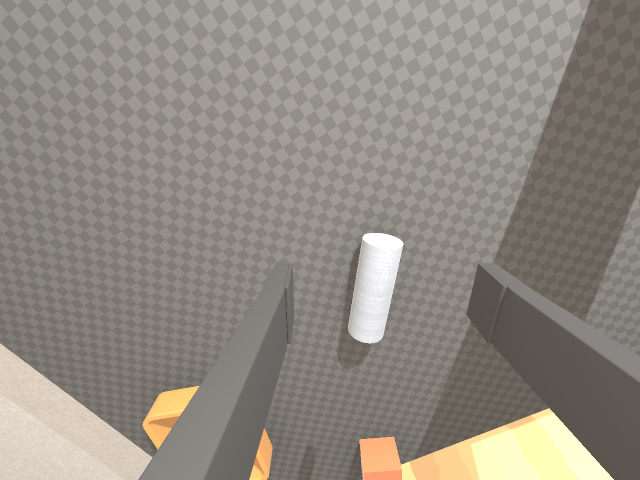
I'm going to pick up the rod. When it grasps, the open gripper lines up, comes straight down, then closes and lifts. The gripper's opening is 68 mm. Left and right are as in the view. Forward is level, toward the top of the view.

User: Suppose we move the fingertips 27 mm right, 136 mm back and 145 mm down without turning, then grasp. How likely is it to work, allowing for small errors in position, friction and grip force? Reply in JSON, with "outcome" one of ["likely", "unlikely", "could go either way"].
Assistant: {"outcome": "likely"}

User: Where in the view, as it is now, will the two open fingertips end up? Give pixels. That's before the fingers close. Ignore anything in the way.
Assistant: (335, 328) and (402, 327)

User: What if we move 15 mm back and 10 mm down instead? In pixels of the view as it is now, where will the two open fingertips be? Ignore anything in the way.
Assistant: (296, 307) and (453, 306)

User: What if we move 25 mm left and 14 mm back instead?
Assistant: (231, 319) and (402, 319)

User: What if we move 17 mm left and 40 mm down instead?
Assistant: (266, 247) and (400, 247)

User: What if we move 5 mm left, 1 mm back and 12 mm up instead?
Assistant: (276, 310) and (473, 310)

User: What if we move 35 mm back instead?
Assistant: (296, 361) and (455, 361)

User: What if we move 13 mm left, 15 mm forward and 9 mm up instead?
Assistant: (252, 267) and (456, 266)

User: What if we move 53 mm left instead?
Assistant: (154, 290) and (333, 290)

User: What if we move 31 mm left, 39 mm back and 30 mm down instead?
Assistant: (241, 322) and (371, 321)
